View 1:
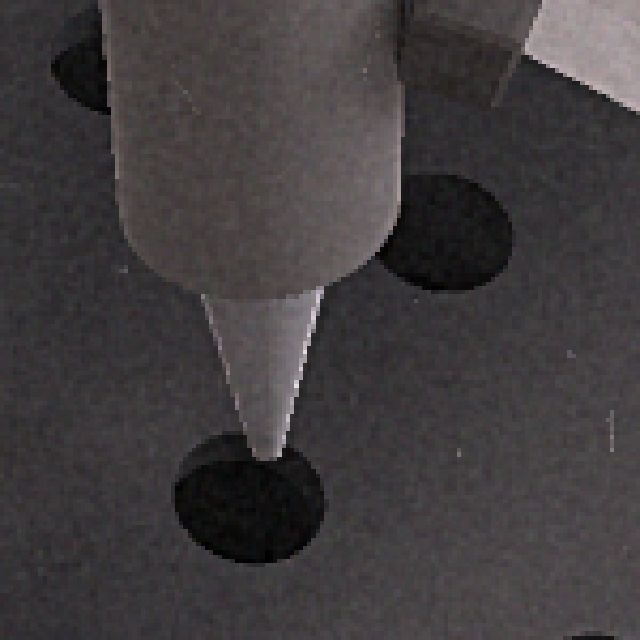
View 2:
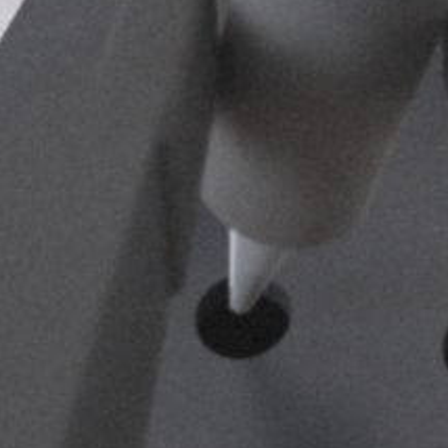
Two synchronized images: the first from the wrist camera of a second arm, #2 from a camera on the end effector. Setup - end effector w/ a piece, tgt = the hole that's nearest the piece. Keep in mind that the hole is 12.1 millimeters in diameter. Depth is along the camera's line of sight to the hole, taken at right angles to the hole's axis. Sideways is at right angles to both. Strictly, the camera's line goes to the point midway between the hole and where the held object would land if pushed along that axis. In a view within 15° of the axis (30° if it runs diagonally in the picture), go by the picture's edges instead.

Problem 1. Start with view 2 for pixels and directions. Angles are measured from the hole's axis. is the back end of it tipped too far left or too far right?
right
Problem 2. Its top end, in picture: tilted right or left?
right
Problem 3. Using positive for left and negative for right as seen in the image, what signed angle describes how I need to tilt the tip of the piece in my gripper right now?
-13°
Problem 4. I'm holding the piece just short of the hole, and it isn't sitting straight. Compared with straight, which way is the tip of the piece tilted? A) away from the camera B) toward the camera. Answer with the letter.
A
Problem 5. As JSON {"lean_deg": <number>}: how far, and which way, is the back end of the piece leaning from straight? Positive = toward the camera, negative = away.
{"lean_deg": 7}
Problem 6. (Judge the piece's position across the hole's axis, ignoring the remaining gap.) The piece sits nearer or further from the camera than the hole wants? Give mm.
Nearer, 1.8 mm.
